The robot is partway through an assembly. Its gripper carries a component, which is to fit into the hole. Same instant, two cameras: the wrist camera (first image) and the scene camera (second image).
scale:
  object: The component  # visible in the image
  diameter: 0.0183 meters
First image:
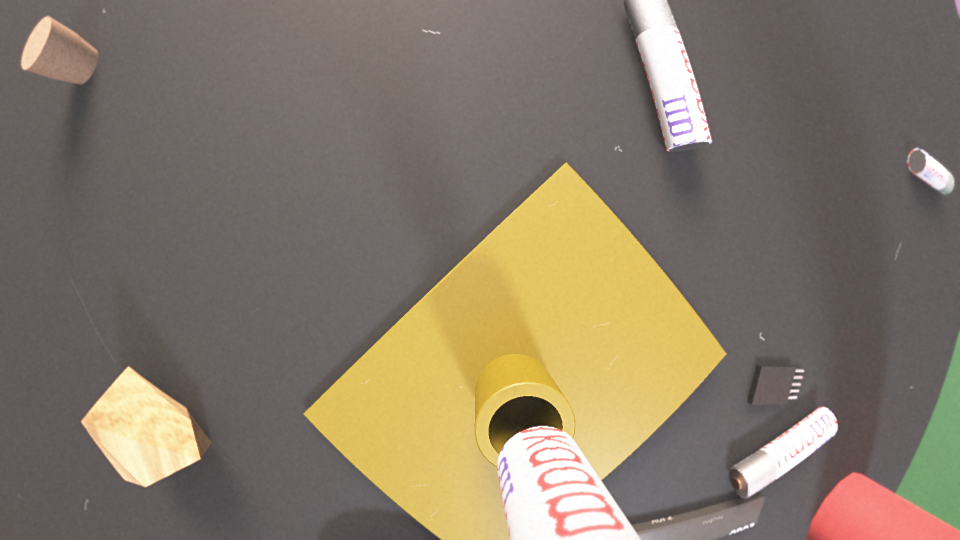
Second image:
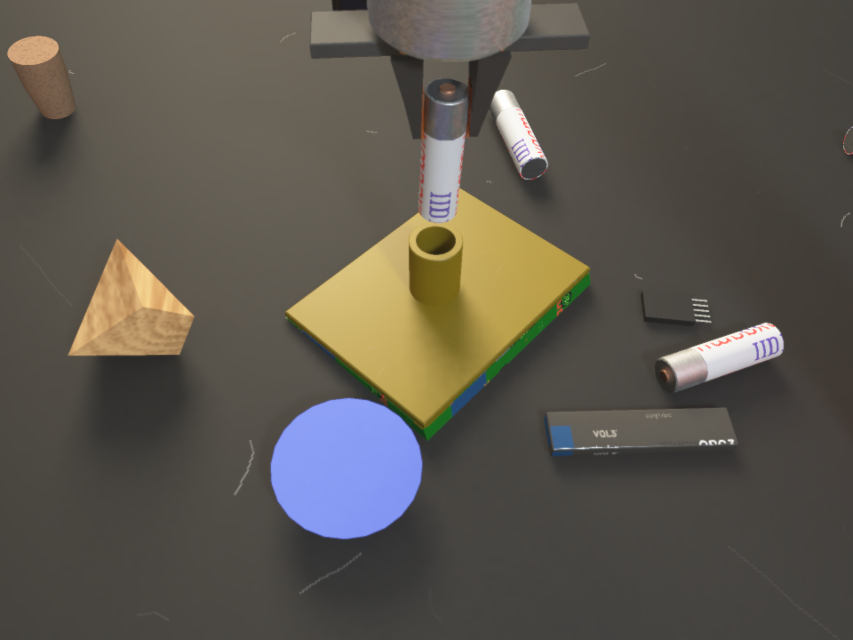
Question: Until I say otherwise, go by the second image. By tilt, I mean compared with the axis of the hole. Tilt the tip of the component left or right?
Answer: Right
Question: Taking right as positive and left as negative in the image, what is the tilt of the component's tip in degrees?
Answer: -2°
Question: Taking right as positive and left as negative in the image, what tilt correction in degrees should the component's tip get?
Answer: 2°
